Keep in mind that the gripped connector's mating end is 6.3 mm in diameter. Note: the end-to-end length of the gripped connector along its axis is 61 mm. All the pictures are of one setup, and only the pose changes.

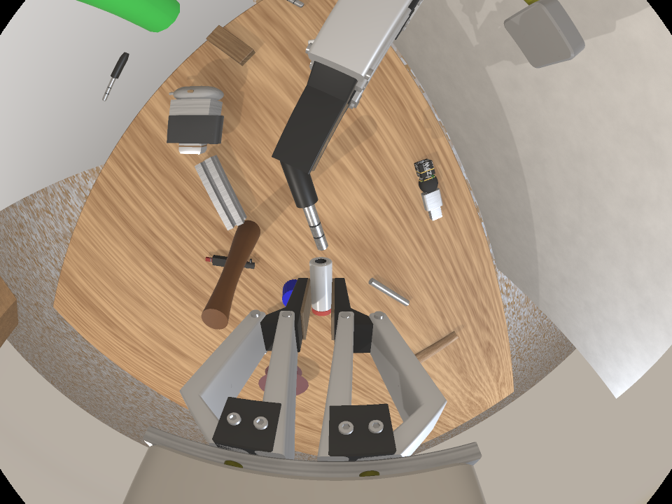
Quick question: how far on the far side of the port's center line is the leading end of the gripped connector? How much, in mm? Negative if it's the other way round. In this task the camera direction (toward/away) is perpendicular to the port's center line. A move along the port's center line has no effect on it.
-1.2
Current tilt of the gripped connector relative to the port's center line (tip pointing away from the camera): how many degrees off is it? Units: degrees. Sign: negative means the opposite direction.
+16.1
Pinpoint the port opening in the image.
(320, 261)
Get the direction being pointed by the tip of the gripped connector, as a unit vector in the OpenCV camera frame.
[0.24, 0.76, 0.61]

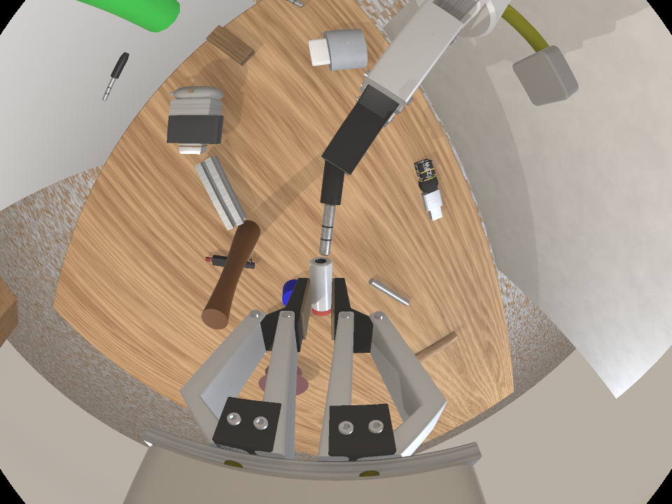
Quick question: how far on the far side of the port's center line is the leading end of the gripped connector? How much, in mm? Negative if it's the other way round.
+1.9
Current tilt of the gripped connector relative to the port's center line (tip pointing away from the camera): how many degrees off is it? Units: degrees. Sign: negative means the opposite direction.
-4.4
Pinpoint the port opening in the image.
(320, 261)
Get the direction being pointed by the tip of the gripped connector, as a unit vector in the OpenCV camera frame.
[-0.12, 0.95, 0.29]
